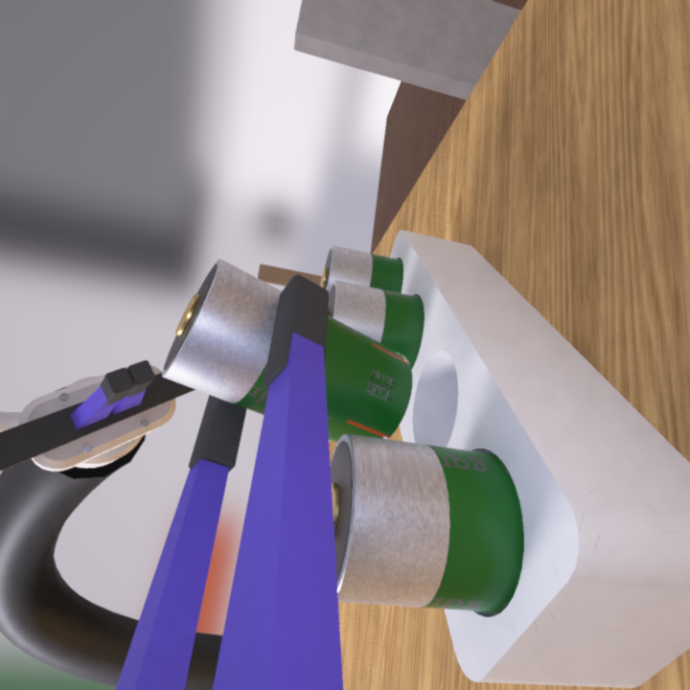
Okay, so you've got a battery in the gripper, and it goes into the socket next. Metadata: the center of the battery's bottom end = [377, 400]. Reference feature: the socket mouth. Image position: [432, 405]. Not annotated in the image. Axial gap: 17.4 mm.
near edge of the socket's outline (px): [457, 408]
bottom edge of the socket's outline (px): [425, 460]
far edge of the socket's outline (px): [413, 402]
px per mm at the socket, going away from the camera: 1.2
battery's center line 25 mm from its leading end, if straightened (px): [299, 388]
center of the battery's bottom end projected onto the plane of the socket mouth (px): [429, 408]
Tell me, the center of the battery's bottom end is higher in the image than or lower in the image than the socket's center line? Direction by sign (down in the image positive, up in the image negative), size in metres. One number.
+0.001
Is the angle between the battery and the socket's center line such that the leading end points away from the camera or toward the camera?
away
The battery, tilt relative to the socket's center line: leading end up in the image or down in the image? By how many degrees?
13° down
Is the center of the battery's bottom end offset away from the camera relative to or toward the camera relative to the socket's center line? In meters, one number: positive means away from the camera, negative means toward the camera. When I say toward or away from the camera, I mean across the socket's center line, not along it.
+0.002
